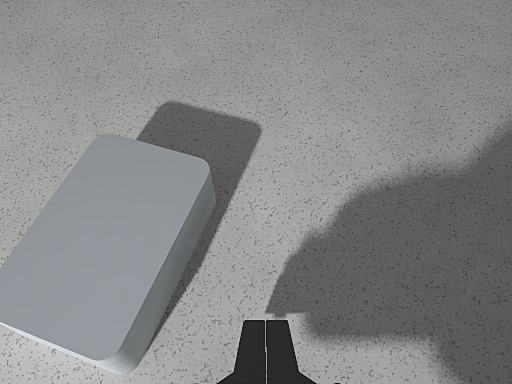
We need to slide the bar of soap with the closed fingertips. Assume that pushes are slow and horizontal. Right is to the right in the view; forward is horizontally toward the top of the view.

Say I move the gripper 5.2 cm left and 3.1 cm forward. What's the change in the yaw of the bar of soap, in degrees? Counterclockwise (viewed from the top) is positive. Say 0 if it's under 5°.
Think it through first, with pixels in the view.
The push goes from [265, 330] to [137, 254].
In the view, it goes mostly left.
The center of mass is at [114, 243].
The push's line passes through the center of mass.
Pushing left, through the center of mass, slides it with almost no turn.
Answer: 0

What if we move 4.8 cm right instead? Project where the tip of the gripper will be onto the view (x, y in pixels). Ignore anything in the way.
[396, 329]

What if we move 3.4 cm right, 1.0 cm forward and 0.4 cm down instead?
[351, 307]

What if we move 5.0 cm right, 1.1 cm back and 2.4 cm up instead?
[431, 347]

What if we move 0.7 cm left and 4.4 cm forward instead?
[248, 224]
